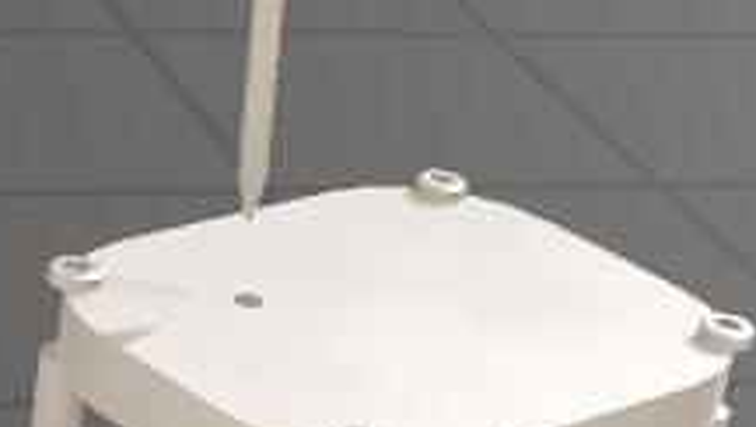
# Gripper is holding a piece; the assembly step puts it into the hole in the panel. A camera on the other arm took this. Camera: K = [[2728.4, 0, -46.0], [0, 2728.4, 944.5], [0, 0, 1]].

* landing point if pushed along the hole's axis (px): (235, 297)
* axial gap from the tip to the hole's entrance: 7.7 mm
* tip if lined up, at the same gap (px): (260, 225)
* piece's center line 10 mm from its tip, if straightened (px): (264, 120)
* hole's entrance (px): (248, 300)
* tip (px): (248, 221)

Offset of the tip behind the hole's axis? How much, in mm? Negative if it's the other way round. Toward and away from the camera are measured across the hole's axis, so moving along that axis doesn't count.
0.3

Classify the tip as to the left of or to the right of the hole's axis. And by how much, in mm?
1.2 mm left

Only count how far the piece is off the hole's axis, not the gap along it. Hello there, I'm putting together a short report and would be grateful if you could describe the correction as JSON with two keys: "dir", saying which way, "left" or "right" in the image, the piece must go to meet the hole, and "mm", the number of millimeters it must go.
{"dir": "right", "mm": 1.2}
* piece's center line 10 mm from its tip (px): (257, 114)
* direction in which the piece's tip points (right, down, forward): [-0.04, 0.89, 0.45]
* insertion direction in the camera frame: [-0.09, 0.79, 0.61]

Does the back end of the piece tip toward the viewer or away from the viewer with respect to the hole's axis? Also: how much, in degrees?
10° away

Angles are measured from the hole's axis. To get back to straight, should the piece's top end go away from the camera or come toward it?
Toward
